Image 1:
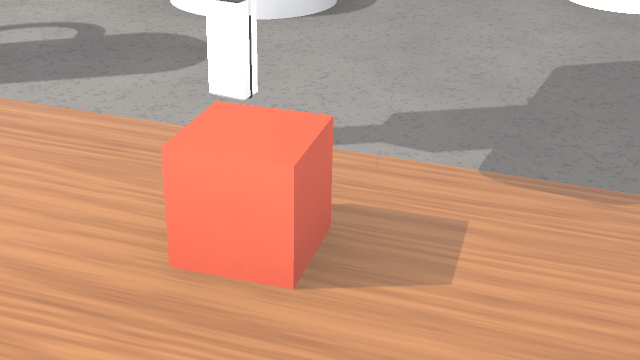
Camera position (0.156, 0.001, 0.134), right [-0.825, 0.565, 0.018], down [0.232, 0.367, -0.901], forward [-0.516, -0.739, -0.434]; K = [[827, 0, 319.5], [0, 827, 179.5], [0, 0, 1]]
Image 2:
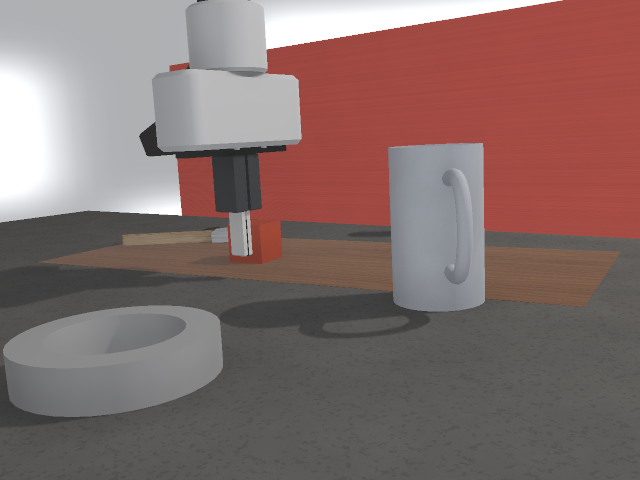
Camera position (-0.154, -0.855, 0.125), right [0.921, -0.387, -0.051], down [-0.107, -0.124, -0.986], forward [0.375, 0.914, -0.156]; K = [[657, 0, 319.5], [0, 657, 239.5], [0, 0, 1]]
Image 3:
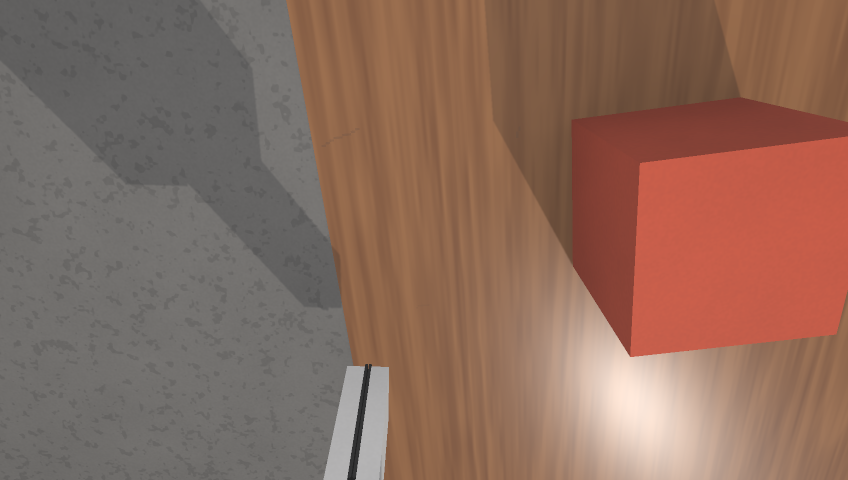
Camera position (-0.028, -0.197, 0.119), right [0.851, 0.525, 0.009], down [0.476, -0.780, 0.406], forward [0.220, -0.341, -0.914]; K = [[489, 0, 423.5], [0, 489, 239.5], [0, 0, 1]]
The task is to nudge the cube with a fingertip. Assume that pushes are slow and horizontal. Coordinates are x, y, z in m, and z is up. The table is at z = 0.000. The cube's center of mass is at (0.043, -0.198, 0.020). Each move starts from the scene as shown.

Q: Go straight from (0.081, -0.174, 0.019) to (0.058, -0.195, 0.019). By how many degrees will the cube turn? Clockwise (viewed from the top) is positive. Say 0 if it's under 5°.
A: 10

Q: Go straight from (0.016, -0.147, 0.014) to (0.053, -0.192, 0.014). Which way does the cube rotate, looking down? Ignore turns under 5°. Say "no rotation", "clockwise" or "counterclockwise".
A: clockwise

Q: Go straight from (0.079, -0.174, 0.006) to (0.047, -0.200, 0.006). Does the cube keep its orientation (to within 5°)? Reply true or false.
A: false

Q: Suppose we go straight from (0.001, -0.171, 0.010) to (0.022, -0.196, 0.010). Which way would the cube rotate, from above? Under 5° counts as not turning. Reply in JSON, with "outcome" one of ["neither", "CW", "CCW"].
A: {"outcome": "CCW"}

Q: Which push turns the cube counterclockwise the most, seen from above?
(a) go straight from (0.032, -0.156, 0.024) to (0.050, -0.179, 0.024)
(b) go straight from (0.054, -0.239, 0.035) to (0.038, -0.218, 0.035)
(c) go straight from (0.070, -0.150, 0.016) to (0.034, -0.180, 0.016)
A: (c)

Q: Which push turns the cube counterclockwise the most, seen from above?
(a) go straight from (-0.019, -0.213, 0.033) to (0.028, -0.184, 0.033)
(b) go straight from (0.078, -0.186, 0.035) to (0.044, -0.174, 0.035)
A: (b)
